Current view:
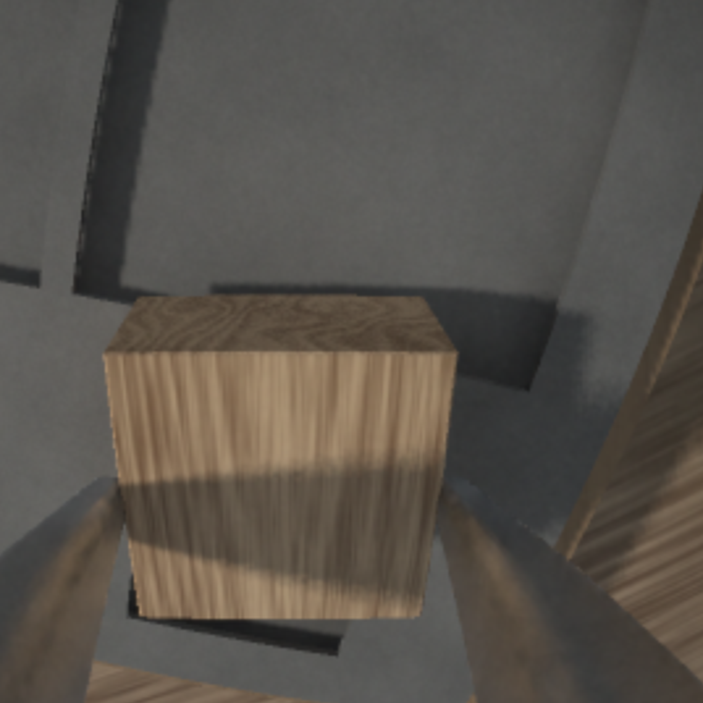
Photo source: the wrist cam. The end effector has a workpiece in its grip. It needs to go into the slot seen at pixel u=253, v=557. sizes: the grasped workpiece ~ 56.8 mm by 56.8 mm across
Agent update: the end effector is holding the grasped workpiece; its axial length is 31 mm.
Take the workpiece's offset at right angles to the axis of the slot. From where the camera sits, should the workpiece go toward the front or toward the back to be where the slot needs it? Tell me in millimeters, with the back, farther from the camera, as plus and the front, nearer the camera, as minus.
+39.3 mm
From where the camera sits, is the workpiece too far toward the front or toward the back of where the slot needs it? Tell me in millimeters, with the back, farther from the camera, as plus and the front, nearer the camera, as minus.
-39.3 mm
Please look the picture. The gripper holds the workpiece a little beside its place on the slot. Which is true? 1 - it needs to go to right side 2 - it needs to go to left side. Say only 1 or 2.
2
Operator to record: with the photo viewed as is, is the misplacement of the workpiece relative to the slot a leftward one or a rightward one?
Rightward
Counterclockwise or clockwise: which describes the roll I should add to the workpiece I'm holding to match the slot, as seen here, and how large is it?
Clockwise, 12°.
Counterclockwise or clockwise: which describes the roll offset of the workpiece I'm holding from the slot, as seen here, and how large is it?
Counterclockwise, 12°.
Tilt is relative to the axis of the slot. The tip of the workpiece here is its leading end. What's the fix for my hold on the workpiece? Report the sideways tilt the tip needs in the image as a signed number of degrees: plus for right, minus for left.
2°
